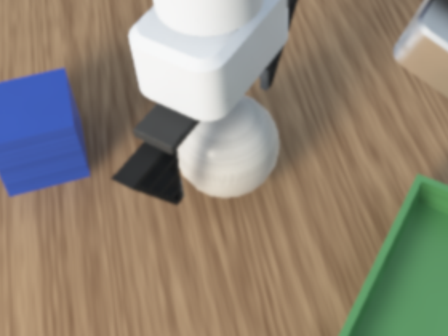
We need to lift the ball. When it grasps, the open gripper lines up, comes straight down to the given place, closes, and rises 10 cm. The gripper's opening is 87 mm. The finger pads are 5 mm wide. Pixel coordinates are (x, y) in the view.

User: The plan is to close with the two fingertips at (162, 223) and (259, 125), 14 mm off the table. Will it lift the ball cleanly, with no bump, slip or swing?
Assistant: Yes.
